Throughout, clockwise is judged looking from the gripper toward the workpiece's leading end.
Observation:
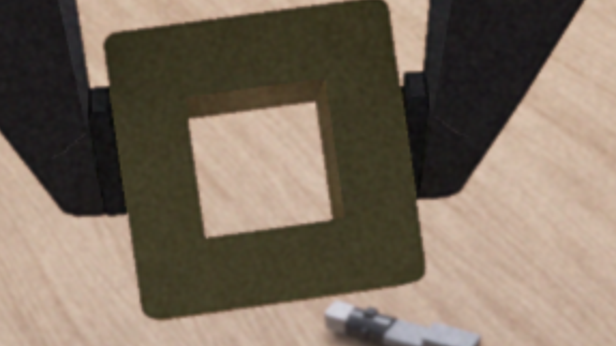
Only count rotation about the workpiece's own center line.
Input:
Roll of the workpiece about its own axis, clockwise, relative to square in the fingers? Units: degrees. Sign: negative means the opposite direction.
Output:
-5

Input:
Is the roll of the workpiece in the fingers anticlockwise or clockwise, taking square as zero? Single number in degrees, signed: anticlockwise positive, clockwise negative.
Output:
+5

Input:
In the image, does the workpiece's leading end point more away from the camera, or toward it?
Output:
Away
